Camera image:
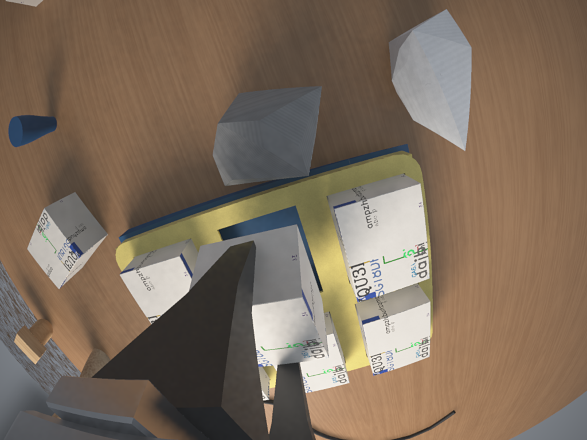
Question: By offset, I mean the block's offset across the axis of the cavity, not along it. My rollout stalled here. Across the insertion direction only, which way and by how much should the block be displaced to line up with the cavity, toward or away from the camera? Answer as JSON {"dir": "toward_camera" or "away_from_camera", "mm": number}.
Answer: {"dir": "away_from_camera", "mm": 6}
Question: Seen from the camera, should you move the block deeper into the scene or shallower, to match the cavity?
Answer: Deeper
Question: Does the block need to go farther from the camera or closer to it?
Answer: Farther from the camera, by 6 mm.
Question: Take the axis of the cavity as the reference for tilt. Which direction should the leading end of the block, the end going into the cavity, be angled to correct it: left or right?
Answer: right
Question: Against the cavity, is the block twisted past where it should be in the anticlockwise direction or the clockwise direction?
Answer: clockwise
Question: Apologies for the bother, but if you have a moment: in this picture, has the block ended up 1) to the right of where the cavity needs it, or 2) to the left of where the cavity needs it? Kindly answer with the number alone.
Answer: 2
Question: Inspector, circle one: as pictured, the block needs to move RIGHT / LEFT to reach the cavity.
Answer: Right
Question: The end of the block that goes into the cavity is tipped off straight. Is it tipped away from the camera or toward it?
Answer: toward
